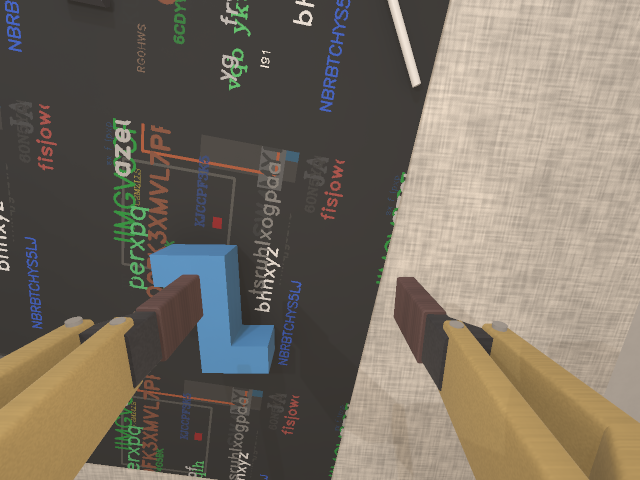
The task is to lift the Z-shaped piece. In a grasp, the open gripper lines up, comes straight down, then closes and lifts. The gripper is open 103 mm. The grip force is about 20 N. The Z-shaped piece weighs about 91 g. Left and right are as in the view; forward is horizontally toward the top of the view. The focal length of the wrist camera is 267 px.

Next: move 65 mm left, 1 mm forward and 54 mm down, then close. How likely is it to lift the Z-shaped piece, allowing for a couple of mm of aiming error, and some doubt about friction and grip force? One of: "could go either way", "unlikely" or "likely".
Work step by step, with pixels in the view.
Open fingertips: (143, 261) and (285, 263)
Their height above the table: 17 mm
Way in: clear.
The fingers overlap it by 12 mm from their tips.
Width at the pads: 51 mm
Once gripped, the pads press on it head-on.
Weight: about 91 g
Center of mass: (219, 307), 42 mm horizontally from the middle of where it's gripped
The pads can hold that.
Answer: likely

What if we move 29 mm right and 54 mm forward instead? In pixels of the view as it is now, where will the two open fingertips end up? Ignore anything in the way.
(249, 193) and (460, 195)

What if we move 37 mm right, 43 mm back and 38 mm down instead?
(283, 327) and (427, 329)

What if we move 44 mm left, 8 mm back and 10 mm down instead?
(134, 301) and (312, 303)

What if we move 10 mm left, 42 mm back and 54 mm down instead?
(224, 315) and (359, 316)
